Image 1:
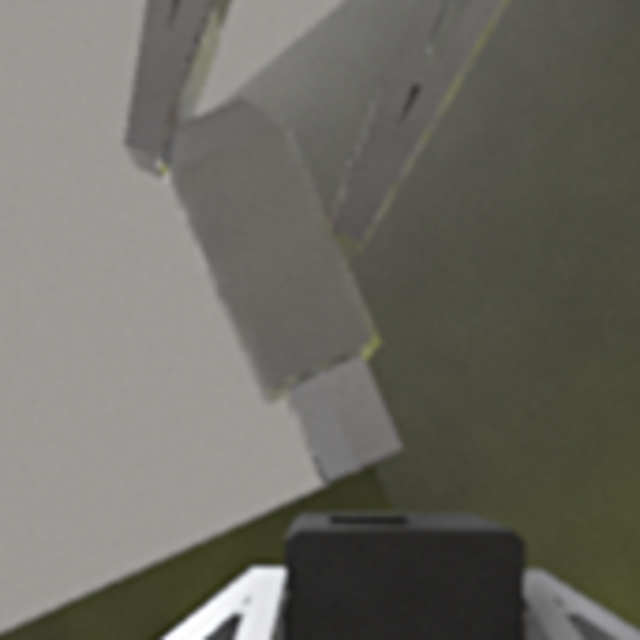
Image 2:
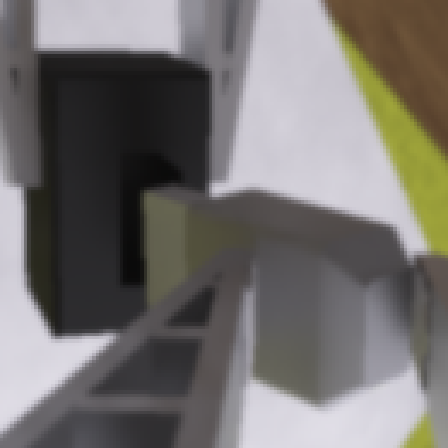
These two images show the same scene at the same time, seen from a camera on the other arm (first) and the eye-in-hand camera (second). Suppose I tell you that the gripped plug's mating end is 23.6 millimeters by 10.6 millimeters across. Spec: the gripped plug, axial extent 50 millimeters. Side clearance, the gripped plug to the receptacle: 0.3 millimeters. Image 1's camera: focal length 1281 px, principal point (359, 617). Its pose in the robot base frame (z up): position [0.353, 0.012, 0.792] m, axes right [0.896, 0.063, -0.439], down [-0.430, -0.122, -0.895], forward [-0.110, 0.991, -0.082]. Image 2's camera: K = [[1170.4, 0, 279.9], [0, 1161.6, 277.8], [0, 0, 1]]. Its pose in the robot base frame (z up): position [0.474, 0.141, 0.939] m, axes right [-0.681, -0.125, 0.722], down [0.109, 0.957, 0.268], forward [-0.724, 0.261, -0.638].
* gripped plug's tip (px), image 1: (359, 467)
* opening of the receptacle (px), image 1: (371, 520)
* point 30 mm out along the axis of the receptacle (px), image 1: (371, 296)
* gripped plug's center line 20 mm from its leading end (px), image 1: (301, 333)
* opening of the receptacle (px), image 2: (151, 219)
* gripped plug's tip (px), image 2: (169, 252)
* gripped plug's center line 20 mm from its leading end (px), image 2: (249, 280)
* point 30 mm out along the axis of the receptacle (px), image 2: (200, 267)
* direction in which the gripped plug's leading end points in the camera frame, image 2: [-0.70, -0.24, 0.68]
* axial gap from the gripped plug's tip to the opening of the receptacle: 7.1 mm
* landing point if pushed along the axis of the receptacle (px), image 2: (159, 241)
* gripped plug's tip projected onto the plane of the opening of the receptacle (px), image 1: (359, 518)

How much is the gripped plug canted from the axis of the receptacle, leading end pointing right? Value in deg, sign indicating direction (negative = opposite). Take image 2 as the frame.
-24

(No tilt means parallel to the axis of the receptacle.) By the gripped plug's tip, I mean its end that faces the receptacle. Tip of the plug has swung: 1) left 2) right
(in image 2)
1

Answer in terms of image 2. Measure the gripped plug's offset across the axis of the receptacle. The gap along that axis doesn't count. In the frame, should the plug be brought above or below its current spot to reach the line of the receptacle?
Above

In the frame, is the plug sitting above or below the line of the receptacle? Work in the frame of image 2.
Below

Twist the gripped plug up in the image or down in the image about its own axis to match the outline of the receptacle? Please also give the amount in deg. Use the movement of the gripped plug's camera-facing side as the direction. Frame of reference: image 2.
3 deg up

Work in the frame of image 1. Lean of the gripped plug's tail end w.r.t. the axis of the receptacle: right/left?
left
